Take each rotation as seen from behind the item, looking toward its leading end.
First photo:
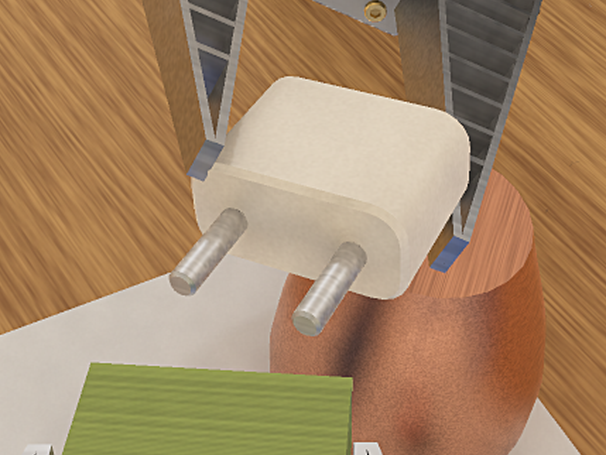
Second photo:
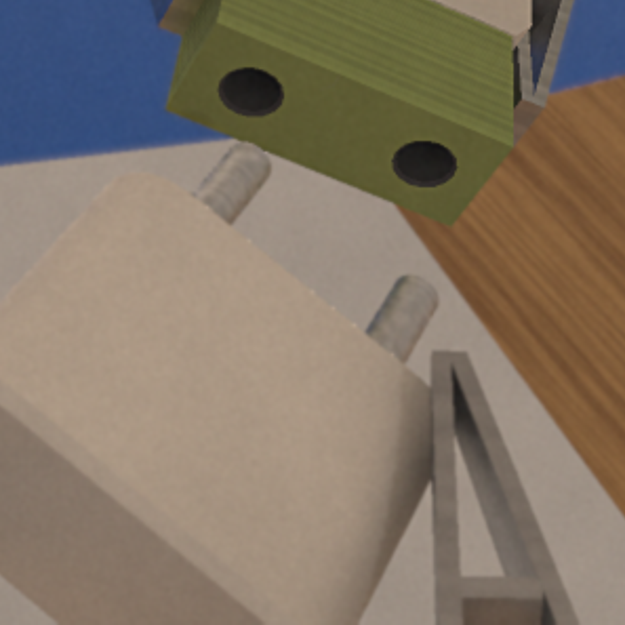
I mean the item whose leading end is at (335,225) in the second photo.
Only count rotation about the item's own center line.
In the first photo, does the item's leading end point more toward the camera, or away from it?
Toward

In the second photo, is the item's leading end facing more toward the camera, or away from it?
Away

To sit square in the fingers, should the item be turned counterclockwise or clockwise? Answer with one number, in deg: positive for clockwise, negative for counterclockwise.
-31
